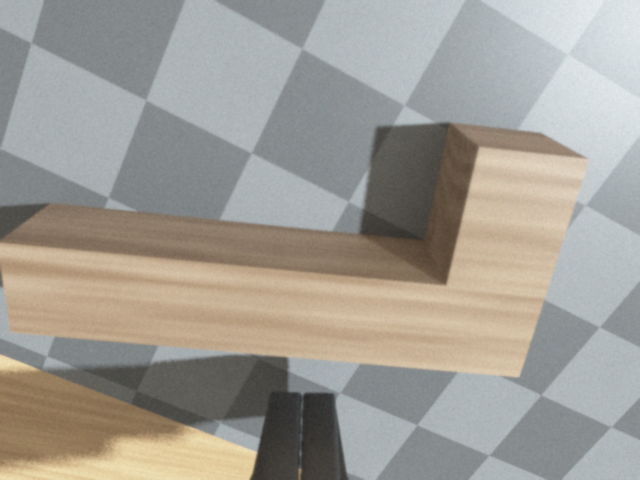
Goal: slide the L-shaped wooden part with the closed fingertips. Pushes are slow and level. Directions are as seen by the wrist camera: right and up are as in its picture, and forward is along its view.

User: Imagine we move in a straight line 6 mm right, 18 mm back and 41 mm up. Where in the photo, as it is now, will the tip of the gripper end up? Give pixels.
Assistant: (322, 281)

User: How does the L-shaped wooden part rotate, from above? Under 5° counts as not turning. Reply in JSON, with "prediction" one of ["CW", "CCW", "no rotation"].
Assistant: {"prediction": "no rotation"}

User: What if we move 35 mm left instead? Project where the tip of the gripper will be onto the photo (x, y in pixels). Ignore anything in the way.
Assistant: (175, 423)

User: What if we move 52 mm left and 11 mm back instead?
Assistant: (97, 438)
